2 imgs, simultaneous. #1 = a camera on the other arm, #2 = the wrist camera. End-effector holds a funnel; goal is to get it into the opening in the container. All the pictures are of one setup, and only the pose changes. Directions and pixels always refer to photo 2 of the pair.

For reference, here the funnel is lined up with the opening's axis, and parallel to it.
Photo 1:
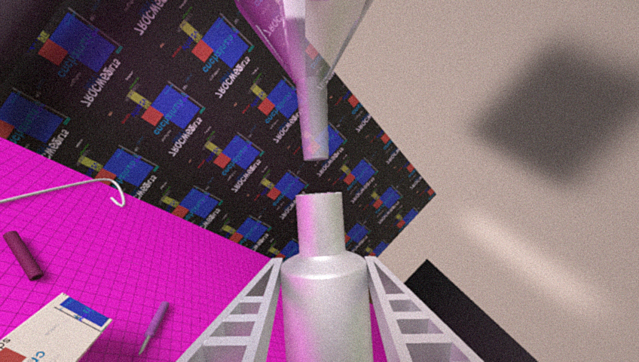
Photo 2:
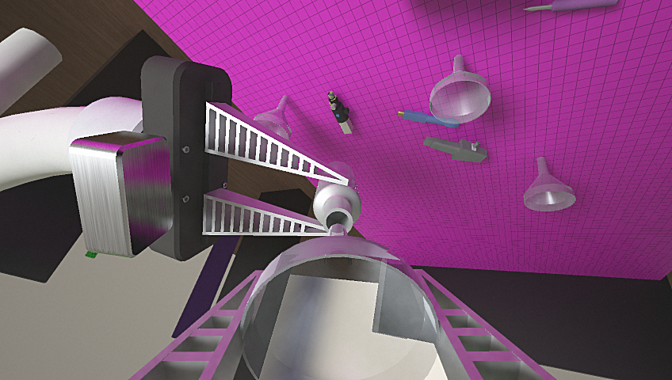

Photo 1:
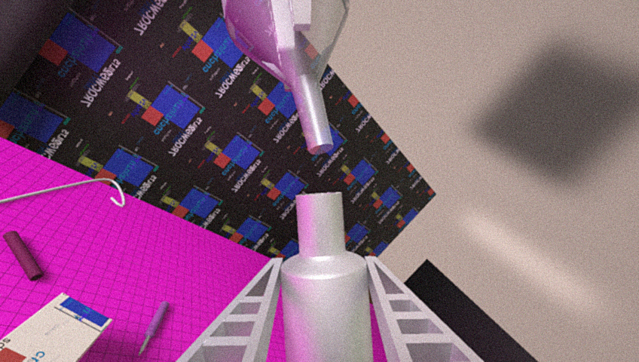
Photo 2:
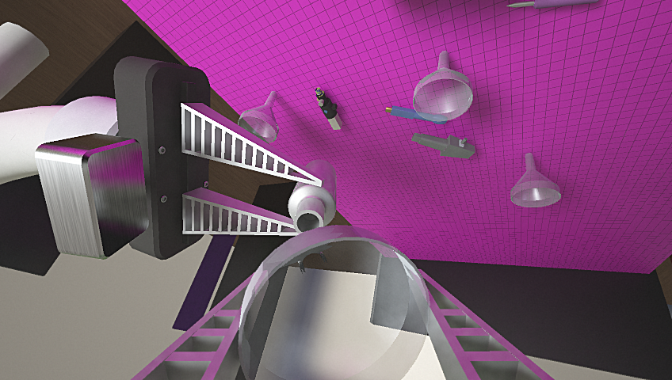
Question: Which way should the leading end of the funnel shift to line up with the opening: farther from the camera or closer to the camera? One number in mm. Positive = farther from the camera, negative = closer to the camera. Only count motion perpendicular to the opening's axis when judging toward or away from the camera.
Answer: -2.0

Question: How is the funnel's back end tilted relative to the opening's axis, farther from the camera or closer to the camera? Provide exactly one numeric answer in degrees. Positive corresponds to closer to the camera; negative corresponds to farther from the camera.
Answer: 11

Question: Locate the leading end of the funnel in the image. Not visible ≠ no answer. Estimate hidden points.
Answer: (303, 240)

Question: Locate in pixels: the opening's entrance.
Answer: (308, 223)

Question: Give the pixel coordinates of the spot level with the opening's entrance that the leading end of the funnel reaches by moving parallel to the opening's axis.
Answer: (306, 226)

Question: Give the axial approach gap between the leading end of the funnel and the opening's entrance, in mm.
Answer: 15.9 mm

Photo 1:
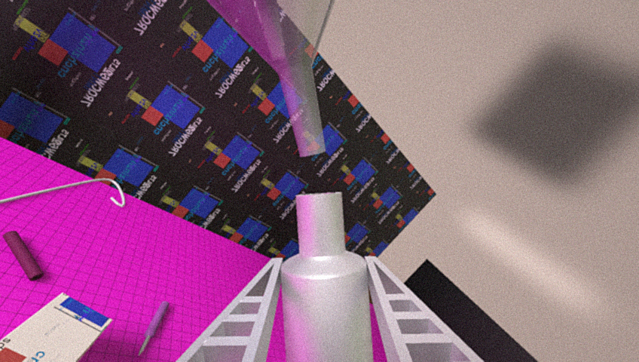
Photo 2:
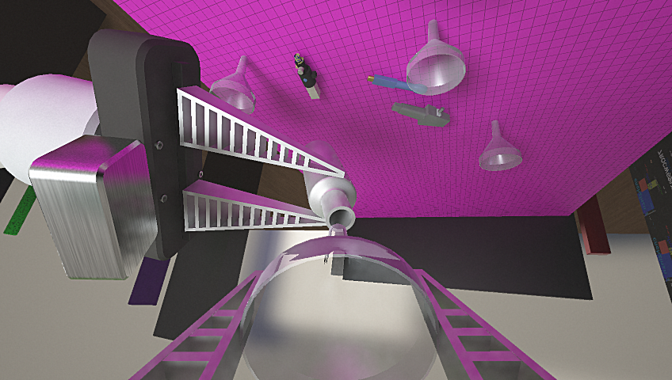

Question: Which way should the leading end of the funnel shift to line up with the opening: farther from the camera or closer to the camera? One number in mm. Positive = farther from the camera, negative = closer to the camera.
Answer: 2.9

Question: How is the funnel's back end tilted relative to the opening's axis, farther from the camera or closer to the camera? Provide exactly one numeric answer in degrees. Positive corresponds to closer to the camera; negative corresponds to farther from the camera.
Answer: 13

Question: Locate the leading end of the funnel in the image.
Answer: (337, 232)

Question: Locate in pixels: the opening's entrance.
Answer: (340, 219)

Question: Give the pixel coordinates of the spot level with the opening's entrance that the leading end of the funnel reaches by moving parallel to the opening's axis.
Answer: (333, 217)

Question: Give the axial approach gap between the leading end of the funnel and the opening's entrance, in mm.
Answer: 14.1 mm

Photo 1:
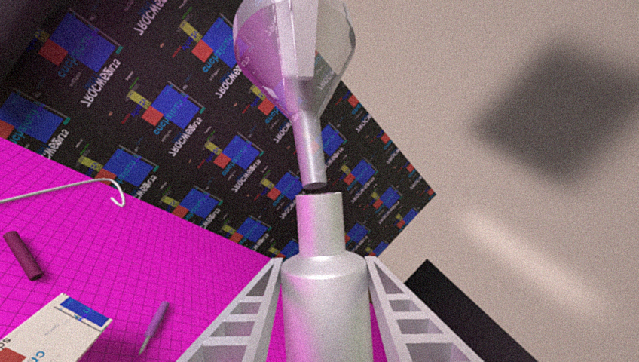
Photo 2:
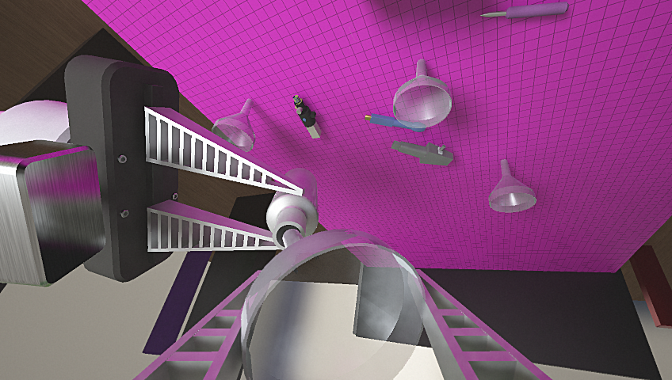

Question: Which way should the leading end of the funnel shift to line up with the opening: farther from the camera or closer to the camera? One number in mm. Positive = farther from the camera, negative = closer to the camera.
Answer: 1.2

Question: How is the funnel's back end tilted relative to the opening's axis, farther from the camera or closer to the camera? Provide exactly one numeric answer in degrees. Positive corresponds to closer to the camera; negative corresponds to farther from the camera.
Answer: 5

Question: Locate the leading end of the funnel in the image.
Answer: (291, 237)

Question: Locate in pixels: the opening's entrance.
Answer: (288, 236)

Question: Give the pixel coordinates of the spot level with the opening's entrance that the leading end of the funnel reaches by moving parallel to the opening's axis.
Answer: (292, 234)

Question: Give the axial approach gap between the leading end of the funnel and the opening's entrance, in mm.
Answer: 3.1 mm

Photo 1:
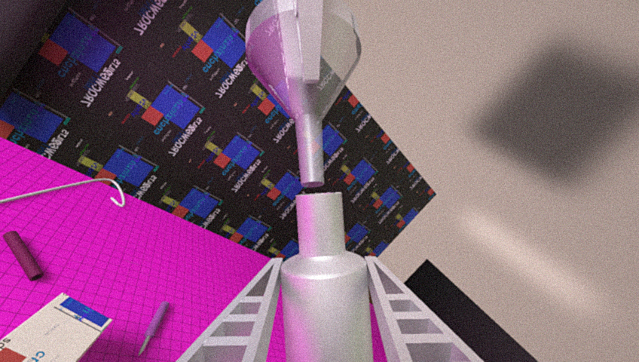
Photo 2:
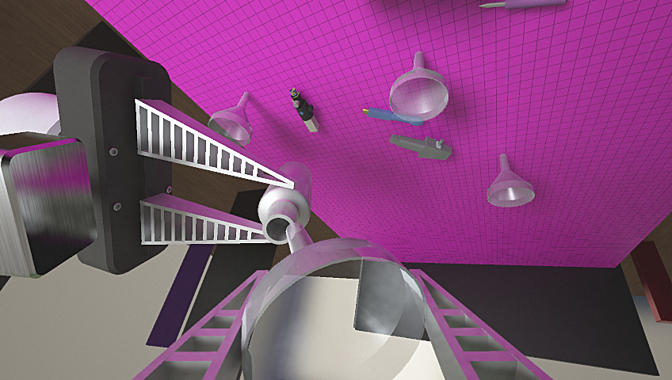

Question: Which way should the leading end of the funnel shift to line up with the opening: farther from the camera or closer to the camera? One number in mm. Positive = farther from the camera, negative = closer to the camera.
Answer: 2.8

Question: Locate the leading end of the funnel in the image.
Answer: (294, 230)

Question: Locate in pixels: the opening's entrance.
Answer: (279, 229)

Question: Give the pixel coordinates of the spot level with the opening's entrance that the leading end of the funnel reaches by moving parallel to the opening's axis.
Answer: (295, 227)

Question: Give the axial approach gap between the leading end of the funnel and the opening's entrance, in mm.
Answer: 3.6 mm

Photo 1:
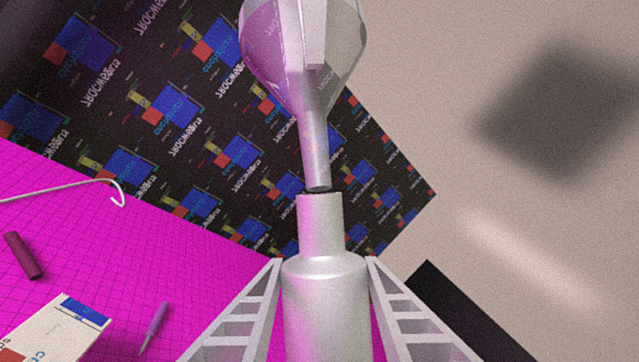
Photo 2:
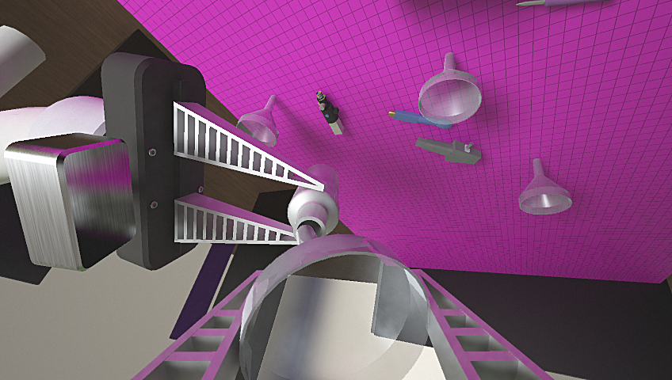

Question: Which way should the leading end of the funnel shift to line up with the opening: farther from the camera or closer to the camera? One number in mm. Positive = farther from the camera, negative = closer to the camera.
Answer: -0.5

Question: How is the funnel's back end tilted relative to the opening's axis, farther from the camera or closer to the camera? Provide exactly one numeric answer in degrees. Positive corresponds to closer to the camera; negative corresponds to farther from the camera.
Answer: 4

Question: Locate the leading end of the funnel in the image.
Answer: (305, 233)

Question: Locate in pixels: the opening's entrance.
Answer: (309, 231)

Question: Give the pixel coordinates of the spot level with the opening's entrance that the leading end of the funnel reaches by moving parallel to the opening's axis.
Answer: (305, 231)

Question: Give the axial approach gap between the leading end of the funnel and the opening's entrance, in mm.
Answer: 1.8 mm
